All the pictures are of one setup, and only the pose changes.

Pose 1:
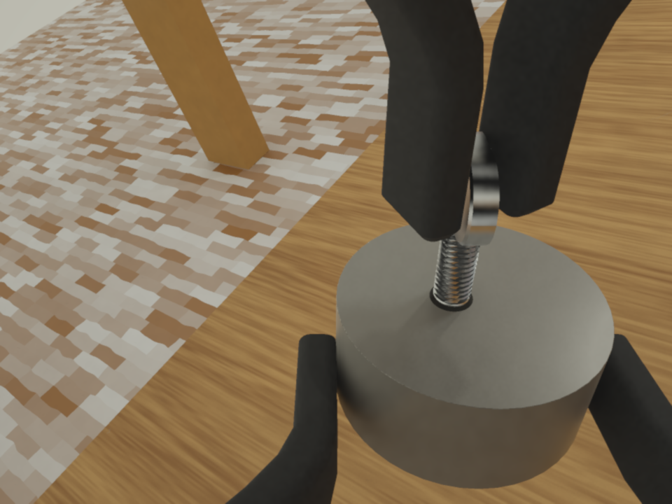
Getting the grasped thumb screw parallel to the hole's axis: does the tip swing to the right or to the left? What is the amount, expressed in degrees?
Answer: 0 deg

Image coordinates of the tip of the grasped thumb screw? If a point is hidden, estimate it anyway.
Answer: (451, 295)

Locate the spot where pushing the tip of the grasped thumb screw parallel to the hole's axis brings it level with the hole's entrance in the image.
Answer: (451, 296)

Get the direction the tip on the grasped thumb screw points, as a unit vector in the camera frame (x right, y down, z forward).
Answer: [0.00, 0.79, 0.62]

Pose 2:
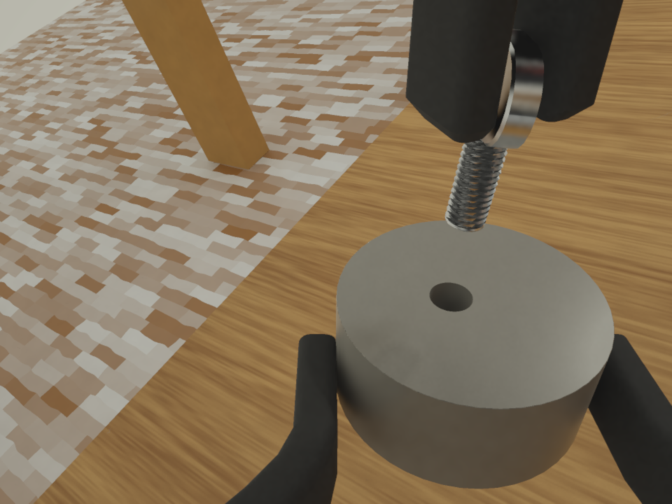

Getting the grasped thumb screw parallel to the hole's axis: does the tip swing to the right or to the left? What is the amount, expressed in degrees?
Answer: 5 deg right

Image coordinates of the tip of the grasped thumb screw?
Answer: (464, 221)

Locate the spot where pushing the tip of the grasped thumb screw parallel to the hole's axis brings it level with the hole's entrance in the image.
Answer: (451, 295)

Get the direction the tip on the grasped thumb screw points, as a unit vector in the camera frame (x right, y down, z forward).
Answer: [-0.11, 0.82, 0.56]

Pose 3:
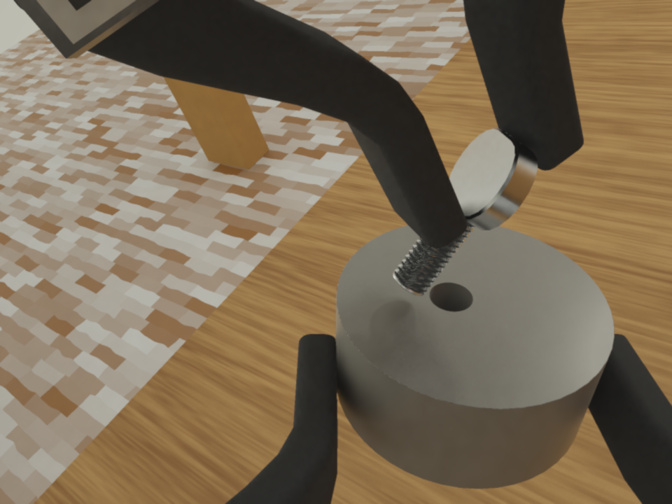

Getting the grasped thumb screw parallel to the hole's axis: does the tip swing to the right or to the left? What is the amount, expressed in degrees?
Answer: 28 deg right

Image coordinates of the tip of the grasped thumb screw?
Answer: (407, 284)

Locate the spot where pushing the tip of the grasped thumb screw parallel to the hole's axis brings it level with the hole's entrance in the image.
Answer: (405, 301)

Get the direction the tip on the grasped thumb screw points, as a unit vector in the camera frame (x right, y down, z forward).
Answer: [-0.53, 0.78, 0.34]

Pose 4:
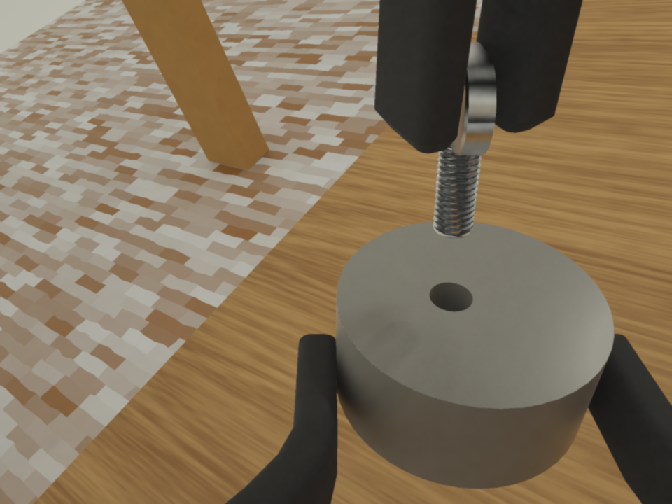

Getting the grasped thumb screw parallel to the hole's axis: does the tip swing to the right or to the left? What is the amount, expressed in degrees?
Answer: 3 deg left

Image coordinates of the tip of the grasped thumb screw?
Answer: (452, 229)

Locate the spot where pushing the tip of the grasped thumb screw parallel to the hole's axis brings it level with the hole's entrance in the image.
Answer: (443, 288)

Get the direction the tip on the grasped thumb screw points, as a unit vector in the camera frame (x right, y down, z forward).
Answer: [0.02, 0.84, 0.54]

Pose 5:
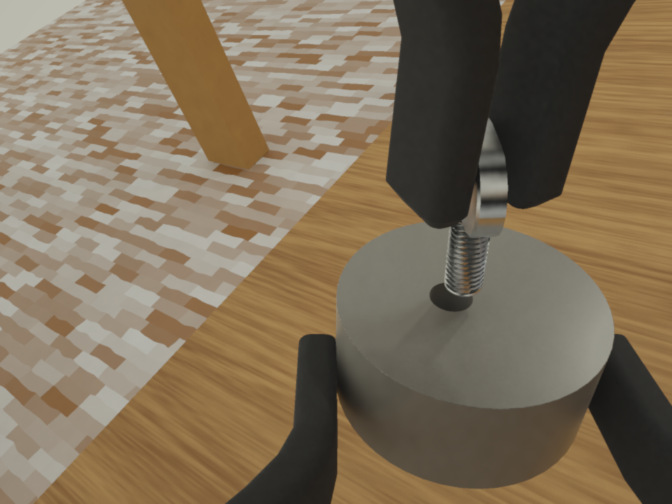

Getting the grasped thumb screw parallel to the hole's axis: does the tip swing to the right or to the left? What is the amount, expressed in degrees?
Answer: 2 deg left

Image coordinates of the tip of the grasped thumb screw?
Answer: (462, 284)

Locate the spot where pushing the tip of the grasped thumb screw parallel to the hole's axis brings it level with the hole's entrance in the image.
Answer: (460, 298)

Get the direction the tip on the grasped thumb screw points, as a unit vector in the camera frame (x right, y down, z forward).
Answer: [0.05, 0.76, 0.65]
